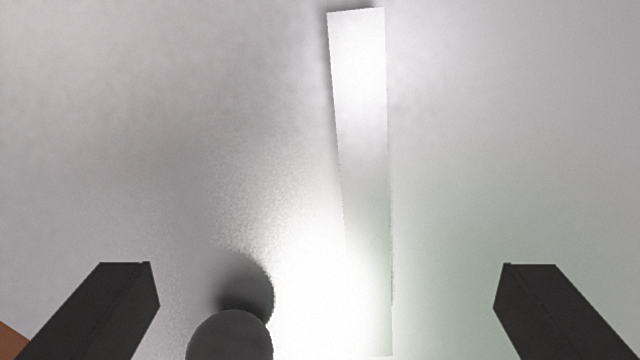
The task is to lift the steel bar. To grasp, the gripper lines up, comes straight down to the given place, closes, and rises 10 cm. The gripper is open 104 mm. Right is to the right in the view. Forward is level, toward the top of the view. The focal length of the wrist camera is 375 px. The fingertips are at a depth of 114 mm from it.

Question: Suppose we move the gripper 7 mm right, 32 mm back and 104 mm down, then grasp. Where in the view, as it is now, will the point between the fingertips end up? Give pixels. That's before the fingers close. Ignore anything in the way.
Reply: (336, 210)

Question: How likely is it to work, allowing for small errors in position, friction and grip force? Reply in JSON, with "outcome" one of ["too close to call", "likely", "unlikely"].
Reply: {"outcome": "likely"}

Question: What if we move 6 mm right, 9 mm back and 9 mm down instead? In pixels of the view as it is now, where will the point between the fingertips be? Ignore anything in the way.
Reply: (342, 287)
